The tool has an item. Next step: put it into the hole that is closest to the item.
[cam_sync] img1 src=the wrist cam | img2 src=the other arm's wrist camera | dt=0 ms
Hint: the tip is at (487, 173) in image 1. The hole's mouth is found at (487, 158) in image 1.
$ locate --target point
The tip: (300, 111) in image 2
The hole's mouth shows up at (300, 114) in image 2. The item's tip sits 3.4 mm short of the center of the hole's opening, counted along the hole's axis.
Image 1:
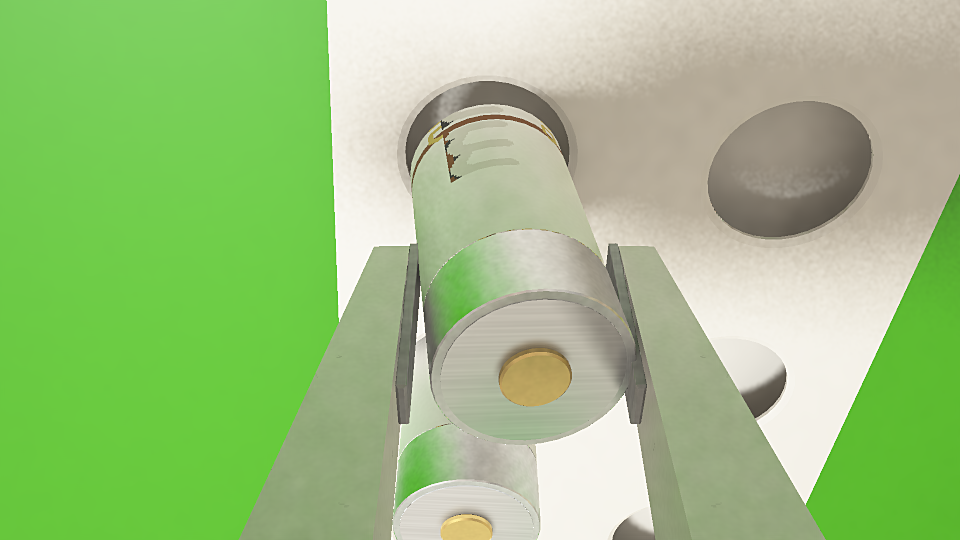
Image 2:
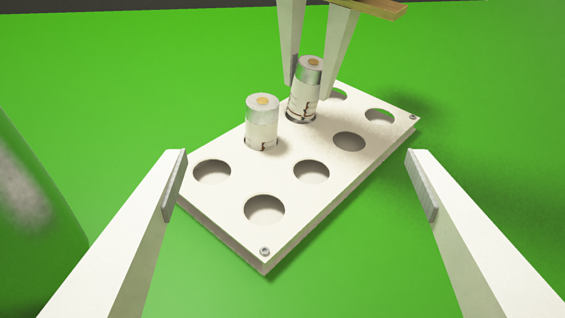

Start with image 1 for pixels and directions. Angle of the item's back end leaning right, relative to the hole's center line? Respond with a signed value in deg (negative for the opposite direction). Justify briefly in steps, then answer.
Tip at (487, 173)
50 mm back along its center line: (534, 374)
If it were straight, that would be at (489, 385)
The difference has a component of 44.8 px right
At about 8.03 px/mm, that's 44.8 / 8.03 = 5.6 mm
Its back end leans asin(5.6 / 50) = 6° that way, so its tip points left
Answer: 6

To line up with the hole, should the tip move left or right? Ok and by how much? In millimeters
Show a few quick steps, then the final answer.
Tip at (487, 173), hole at (487, 158)
Gap along the axis ≈ 3.4 mm
Pushed straight in, it lands at (486, 163)
Its miss has a component of 0.5 px left
Scale that way ≈ 5.82 px/mm
Offset = 0.5 / 5.82 = 0.1 mm
Answer: 0.1 mm right

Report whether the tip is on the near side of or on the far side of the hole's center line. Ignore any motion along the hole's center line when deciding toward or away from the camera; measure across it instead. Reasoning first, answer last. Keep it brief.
Image 1: tip at (487, 173), hole at (487, 158)
Image 2: tip at (300, 111), hole at (300, 114)
Let g be the gap along the axis, d the offset away from image 1's camera, and s the offset to the right in image 1
s ≈ -0.1 mm
In image 1 it looks 2.5 mm out along the axis: 0.51 g + 0.86 d = 2.5
In image 2 it looks 2.3 mm out along the axis: 0.83 g - 0.49 d - 0.28 s = 2.3
Solving: g = 3.3 mm, d = 1.0 mm
Answer: far side

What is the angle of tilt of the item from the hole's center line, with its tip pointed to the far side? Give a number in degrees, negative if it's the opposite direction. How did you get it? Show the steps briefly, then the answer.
If it were straight, the item would be seen about 32° from end-on
It's seen about 31° from end-on
Its back end leans 32 - 31 = 1° to the near side, so its tip points to the far side
Answer: 1
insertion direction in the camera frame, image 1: [0.00, -0.61, 0.79]
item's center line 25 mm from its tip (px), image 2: (306, 88)
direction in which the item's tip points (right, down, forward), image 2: [-0.18, 0.71, 0.68]
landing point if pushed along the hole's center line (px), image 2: (300, 114)

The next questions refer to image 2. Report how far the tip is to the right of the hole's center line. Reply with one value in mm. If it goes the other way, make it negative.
-0.5

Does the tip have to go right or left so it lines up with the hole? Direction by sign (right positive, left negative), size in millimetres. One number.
0.5
